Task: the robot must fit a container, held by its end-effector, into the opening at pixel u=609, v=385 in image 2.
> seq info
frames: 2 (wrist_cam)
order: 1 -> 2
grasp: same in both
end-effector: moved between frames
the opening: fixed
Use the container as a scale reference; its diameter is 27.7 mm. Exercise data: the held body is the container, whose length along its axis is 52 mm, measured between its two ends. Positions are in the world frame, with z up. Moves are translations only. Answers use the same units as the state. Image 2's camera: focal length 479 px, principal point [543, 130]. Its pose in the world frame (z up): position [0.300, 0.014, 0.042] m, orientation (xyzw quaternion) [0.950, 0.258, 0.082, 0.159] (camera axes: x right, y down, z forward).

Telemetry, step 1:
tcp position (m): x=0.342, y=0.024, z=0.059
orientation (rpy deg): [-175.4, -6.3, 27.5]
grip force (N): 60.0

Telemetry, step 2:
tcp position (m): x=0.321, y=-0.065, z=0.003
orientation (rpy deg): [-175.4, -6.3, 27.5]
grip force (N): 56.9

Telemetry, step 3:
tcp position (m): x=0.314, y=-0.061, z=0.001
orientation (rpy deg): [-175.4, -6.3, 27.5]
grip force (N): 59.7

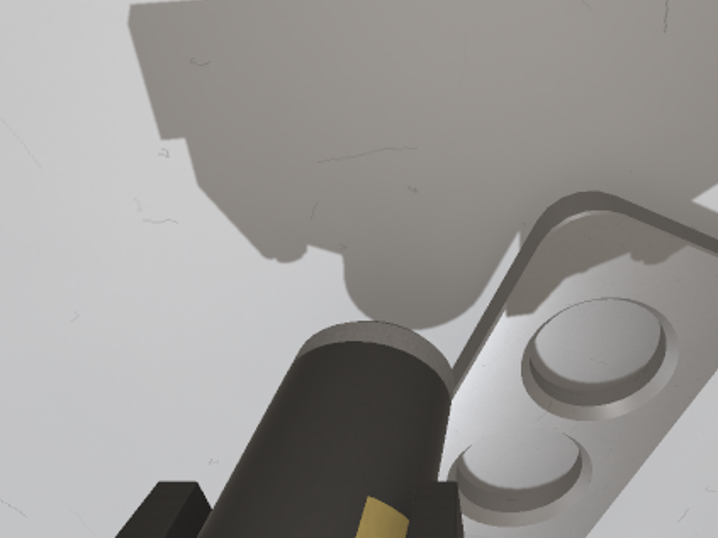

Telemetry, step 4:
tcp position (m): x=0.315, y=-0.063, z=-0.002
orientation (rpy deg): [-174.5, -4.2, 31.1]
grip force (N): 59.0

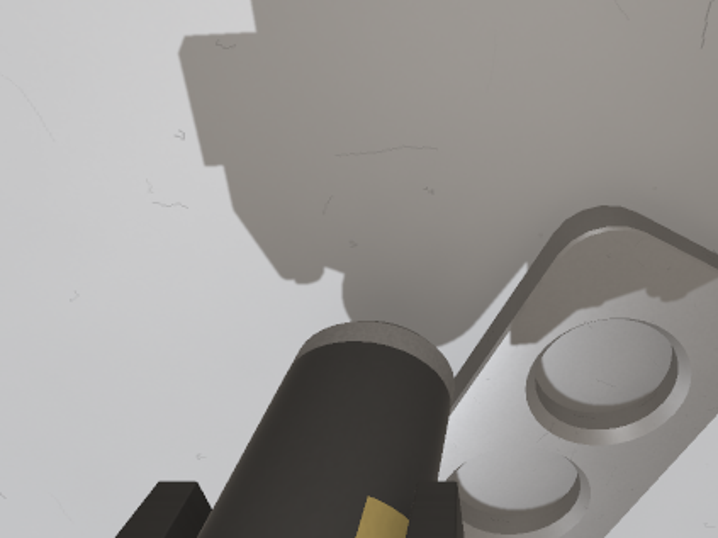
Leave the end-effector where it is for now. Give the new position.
x=0.315, y=-0.063, z=-0.002
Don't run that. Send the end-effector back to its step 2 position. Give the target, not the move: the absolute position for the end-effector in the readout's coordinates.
x=0.321, y=-0.065, z=0.003
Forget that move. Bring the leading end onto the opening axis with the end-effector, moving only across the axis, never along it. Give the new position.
x=0.358, y=-0.050, z=-0.002
